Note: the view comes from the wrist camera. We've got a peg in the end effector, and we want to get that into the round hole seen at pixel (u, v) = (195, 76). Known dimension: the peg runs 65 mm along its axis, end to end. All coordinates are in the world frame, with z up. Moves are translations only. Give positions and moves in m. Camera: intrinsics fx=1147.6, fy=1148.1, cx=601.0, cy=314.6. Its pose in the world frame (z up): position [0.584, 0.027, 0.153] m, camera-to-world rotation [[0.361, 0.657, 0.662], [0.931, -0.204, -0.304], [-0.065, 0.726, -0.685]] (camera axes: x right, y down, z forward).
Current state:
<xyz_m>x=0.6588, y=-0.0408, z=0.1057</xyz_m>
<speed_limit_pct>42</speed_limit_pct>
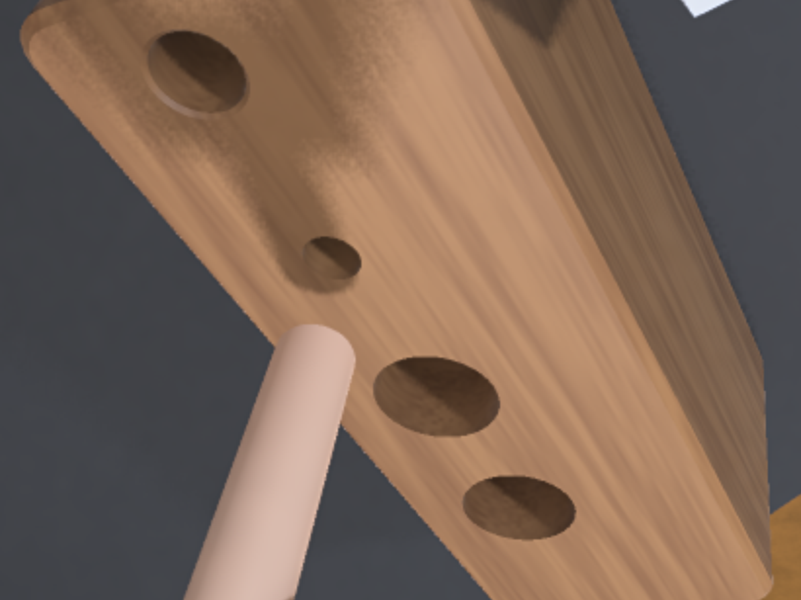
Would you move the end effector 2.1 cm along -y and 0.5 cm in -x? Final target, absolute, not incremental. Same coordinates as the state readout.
x=0.6538, y=-0.0618, z=0.1057
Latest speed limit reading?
42%
